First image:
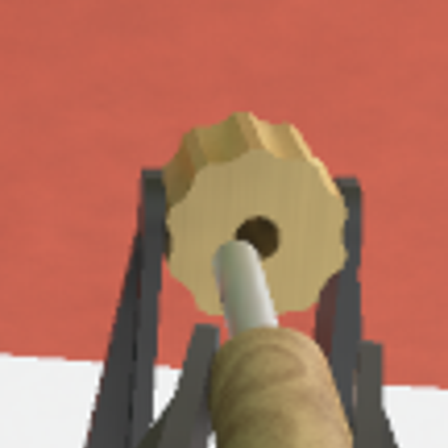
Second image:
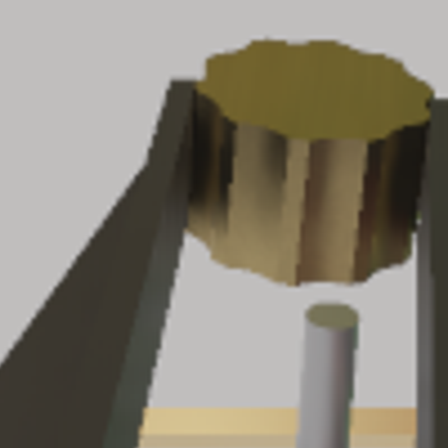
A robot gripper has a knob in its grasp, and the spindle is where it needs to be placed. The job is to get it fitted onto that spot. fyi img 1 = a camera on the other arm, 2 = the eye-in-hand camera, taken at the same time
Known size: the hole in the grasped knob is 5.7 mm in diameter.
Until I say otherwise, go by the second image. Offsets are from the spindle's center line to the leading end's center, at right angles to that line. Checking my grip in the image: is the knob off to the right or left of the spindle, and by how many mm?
Left, 3.6 mm

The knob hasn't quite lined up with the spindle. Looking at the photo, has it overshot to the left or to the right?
It has overshot to the left.

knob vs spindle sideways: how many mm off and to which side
3.6 mm, left
